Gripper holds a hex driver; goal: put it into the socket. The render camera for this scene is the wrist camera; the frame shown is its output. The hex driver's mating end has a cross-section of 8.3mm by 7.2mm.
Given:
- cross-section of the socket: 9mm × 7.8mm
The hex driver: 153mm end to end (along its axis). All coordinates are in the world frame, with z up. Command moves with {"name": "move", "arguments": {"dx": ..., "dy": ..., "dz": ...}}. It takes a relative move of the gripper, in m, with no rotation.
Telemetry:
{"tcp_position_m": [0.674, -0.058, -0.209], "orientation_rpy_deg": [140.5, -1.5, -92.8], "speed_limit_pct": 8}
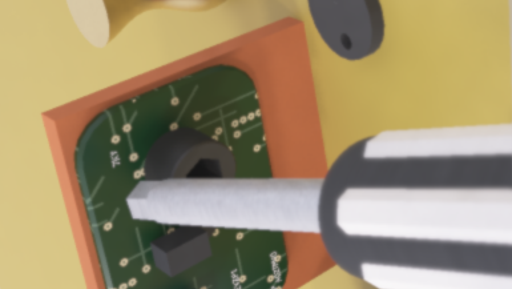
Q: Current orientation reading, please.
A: [140.5, -1.5, -92.8]

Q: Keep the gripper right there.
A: {"name": "move", "arguments": {"dx": 0.000, "dy": 0.000, "dz": 0.000}}
